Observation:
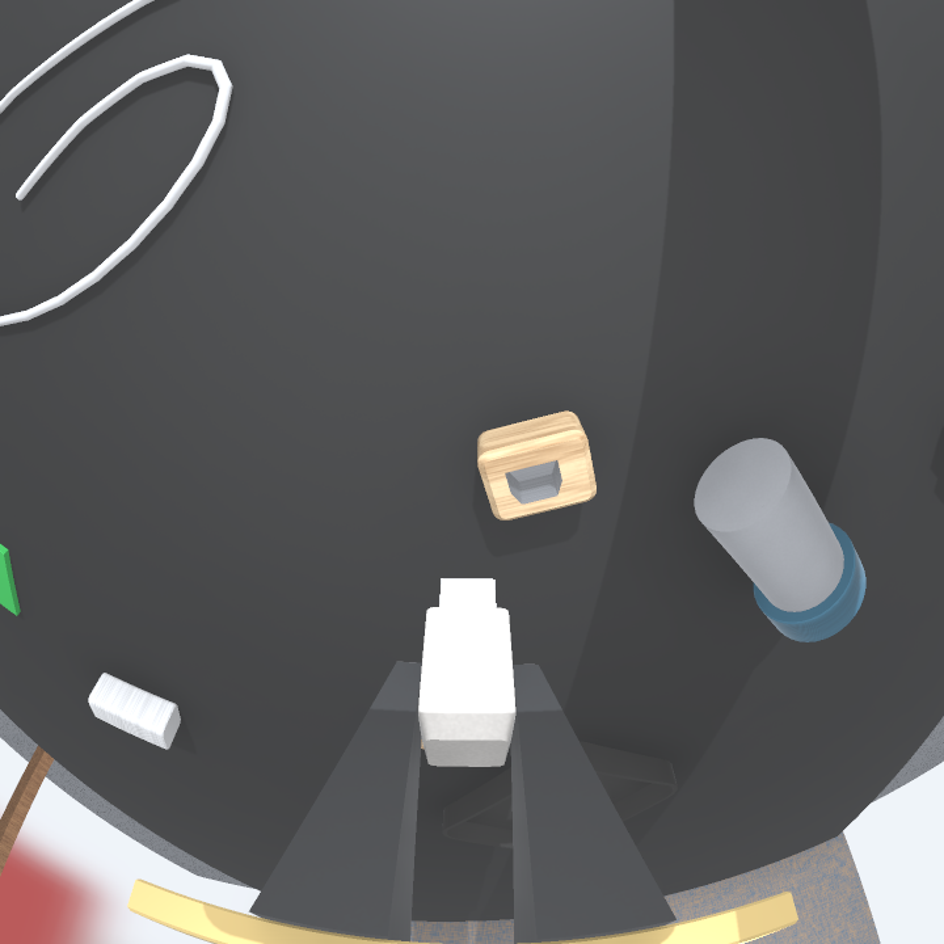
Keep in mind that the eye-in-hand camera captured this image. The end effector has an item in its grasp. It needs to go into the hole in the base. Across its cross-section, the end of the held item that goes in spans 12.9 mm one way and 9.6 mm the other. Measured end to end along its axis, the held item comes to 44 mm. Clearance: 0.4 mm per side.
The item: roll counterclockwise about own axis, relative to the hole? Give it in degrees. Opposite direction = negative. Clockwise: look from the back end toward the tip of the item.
-17
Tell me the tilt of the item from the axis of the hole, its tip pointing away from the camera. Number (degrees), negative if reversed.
-3
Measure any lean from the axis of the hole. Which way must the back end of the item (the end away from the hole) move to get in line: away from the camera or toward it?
Toward it
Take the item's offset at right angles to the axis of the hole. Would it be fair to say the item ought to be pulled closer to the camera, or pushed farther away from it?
pulled
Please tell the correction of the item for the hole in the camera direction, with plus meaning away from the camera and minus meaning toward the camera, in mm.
-19.1 mm
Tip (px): (467, 591)
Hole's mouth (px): (535, 483)
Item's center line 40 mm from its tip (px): (466, 736)
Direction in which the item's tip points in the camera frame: [0.00, -0.53, 0.85]
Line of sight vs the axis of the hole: 31°
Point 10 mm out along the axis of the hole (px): (539, 505)
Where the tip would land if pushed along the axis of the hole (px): (468, 547)
